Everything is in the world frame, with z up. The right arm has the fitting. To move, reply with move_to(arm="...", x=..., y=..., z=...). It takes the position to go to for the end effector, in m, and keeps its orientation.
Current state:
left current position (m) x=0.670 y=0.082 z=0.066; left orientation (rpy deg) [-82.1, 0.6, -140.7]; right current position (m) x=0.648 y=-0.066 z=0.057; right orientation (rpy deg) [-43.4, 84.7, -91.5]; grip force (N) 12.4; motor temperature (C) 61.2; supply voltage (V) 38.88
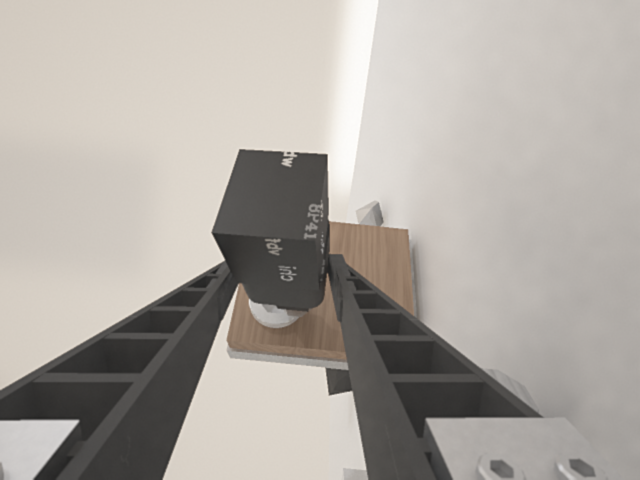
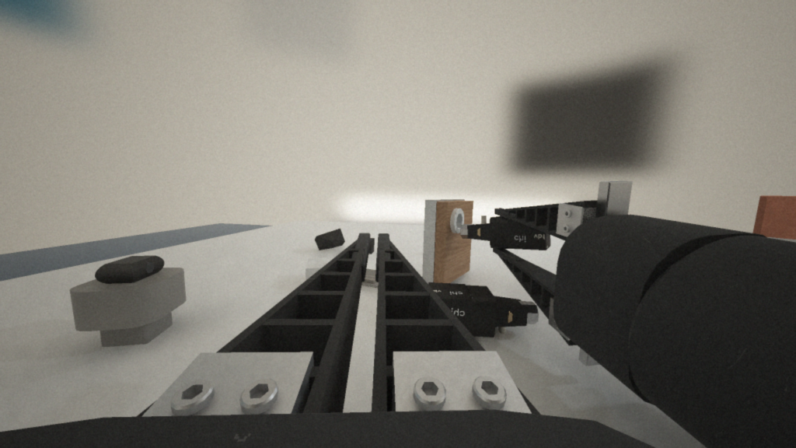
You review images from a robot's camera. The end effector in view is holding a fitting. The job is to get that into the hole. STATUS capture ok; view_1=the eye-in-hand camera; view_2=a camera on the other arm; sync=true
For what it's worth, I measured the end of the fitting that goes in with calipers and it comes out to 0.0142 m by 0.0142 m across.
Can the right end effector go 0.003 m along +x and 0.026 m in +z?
move_to(arm="right", x=0.651, y=-0.066, z=0.083)
